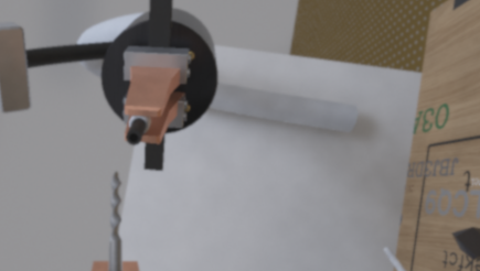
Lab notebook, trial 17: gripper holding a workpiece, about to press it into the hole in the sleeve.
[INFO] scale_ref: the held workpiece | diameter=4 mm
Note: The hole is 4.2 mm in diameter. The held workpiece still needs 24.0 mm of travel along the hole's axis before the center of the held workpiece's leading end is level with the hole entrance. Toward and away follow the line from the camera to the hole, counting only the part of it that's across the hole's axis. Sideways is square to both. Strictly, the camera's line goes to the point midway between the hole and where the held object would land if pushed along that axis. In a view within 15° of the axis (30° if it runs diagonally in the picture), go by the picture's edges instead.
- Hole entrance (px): [133, 137]
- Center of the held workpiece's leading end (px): [116, 175]
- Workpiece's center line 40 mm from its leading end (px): [115, 253]
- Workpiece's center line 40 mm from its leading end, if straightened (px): [91, 232]
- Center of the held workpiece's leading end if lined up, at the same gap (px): [124, 159]
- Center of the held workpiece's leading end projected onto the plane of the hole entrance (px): [126, 151]
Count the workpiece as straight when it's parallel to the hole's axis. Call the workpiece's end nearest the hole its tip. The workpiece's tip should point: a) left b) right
b
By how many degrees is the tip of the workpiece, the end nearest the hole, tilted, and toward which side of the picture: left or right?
13.6° to the left
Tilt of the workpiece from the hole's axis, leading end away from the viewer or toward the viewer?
Toward
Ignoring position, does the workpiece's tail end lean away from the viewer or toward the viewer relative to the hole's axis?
Away
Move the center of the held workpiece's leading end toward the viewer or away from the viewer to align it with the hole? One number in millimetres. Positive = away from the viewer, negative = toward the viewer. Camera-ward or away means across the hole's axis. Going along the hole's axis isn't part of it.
-8
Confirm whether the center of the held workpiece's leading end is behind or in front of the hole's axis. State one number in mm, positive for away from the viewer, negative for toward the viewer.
8
